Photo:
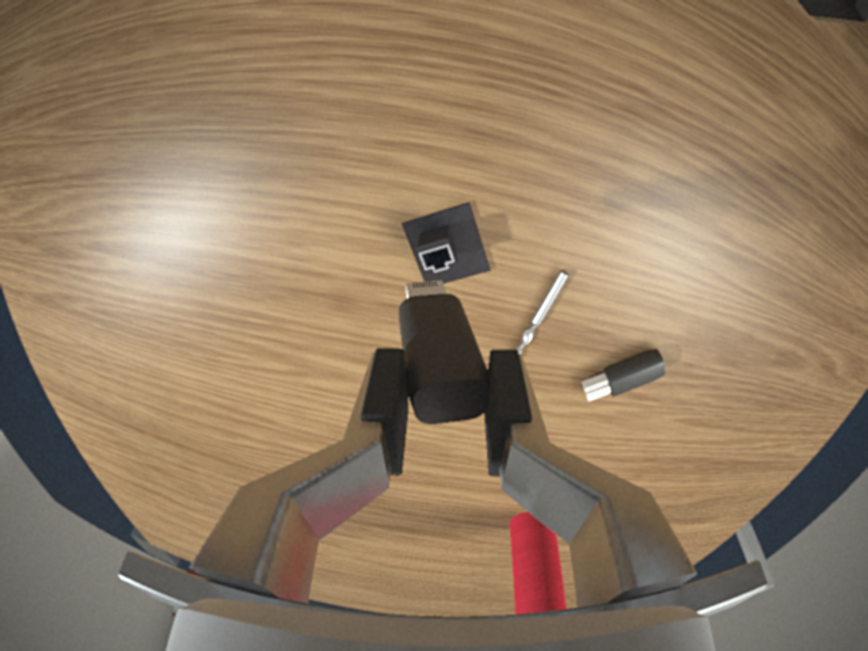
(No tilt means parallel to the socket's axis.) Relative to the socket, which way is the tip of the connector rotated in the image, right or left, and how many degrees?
Left, 10.9 degrees
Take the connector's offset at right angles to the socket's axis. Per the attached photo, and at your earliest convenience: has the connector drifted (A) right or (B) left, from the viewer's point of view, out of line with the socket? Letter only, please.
B
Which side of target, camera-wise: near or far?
Near.
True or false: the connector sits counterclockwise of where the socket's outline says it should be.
False.
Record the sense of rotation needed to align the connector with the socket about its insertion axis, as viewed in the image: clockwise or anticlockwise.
anticlockwise
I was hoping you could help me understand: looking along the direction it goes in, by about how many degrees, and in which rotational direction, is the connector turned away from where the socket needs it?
18.4° clockwise
